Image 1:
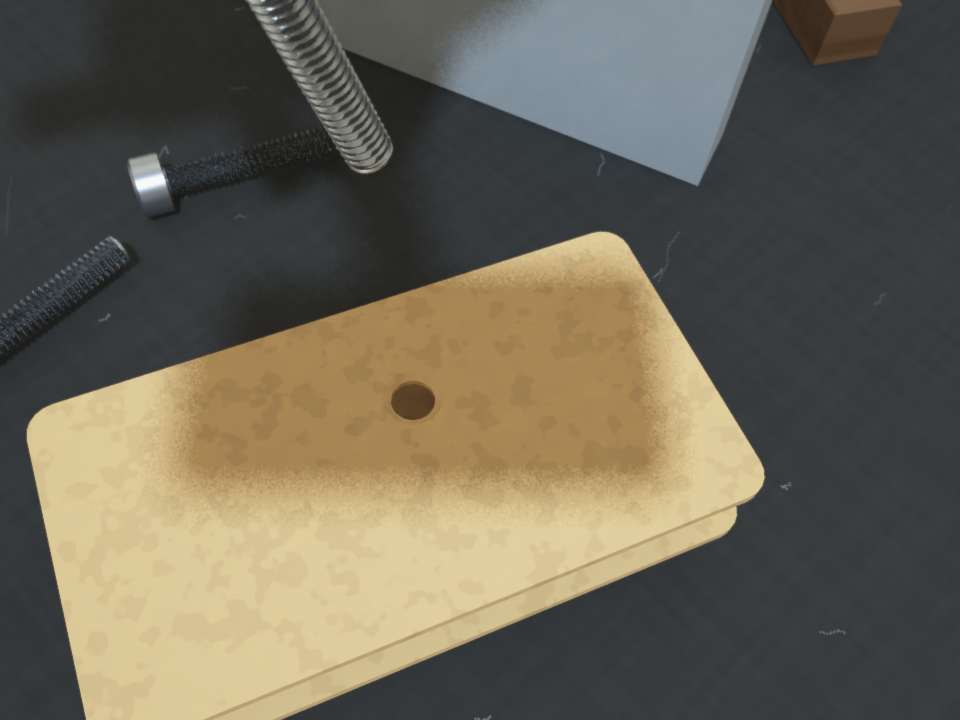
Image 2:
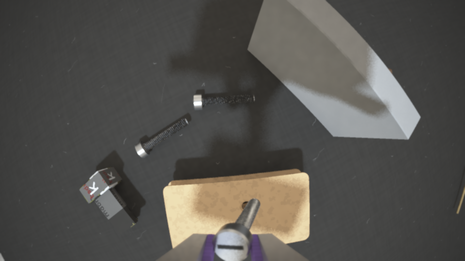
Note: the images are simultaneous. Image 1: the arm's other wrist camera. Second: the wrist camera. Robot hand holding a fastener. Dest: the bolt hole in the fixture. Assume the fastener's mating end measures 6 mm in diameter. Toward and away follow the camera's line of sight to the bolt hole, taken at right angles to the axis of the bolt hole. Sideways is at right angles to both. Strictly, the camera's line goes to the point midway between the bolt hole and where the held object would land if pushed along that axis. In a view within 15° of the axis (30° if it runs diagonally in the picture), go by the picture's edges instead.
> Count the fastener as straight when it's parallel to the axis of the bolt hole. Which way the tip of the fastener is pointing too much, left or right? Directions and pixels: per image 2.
It points too much to the right.
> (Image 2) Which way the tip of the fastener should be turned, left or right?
It should be turned to the left.
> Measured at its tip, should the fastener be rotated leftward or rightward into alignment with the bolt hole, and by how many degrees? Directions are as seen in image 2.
Leftward, 16.4°
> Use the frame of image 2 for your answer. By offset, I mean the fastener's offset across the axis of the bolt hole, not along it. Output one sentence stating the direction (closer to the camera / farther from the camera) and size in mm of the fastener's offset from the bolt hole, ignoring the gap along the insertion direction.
The fastener is 13.1 mm closer to the camera.
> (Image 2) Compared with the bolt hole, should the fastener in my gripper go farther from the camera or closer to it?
It should go farther from the camera.
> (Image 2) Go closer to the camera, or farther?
Farther.
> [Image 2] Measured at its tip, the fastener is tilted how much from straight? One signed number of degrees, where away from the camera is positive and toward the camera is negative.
+6.8°
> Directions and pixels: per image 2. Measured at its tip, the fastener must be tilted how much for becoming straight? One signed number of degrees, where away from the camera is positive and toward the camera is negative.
-6.8°
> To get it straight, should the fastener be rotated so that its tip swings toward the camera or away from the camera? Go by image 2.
Toward the camera
